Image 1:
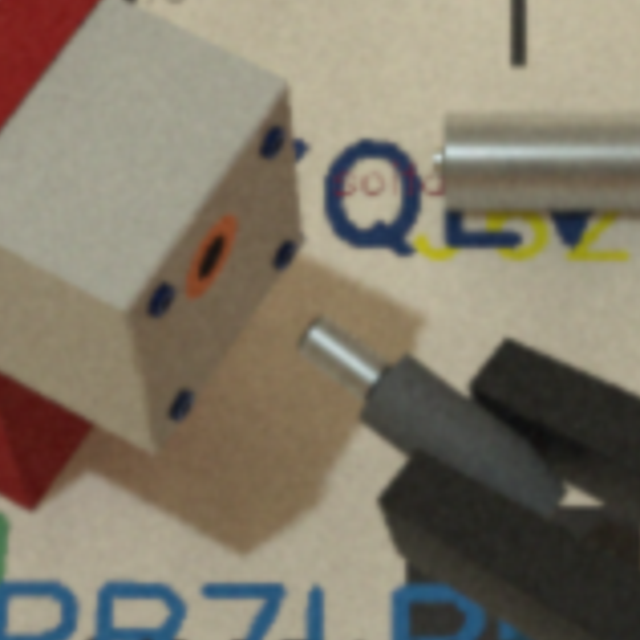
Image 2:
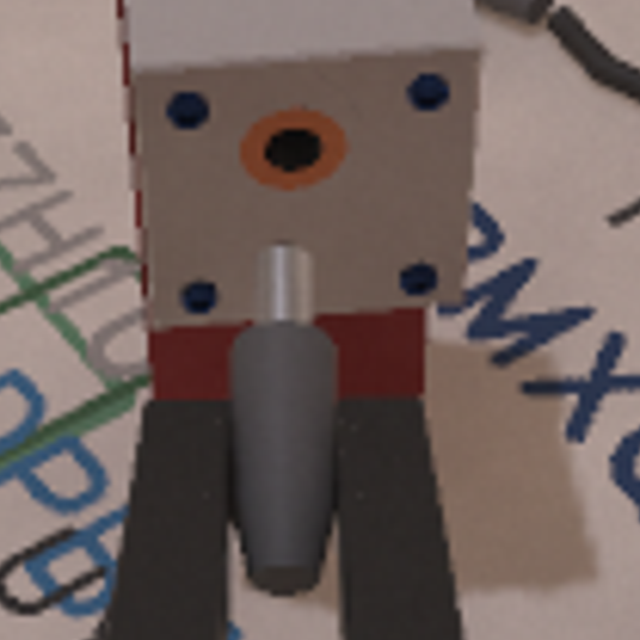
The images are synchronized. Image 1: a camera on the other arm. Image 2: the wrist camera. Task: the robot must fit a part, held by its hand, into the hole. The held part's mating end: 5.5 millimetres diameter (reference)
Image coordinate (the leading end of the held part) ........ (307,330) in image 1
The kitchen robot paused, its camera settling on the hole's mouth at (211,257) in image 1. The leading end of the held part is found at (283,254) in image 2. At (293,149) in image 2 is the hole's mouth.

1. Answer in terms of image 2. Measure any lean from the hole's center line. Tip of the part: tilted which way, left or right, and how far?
7° to the right

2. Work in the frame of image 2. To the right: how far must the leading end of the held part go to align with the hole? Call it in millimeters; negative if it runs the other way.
+2.6

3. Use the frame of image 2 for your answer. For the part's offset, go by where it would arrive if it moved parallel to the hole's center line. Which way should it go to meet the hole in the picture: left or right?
Right

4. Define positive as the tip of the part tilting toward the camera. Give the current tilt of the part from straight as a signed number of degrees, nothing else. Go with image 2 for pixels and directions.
9

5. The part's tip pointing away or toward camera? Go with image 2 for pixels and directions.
toward

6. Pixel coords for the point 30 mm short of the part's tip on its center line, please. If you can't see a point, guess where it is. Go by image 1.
(514,485)

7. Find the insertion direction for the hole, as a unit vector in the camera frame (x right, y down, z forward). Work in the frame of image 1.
[-0.86, -0.43, 0.28]

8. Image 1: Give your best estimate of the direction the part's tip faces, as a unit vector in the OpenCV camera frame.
[-0.80, -0.58, 0.17]

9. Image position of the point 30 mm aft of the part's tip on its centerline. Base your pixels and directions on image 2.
(284,527)

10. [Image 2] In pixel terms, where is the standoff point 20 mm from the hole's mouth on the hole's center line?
(314,288)

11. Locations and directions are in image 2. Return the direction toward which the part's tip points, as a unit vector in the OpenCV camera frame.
[-0.01, -0.83, 0.56]

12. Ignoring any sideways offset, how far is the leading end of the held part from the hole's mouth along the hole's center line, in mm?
15.1 mm

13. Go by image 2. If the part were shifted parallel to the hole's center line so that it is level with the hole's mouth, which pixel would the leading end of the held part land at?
(268,150)

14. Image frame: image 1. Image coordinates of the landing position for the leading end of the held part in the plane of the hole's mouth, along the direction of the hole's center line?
(199,273)
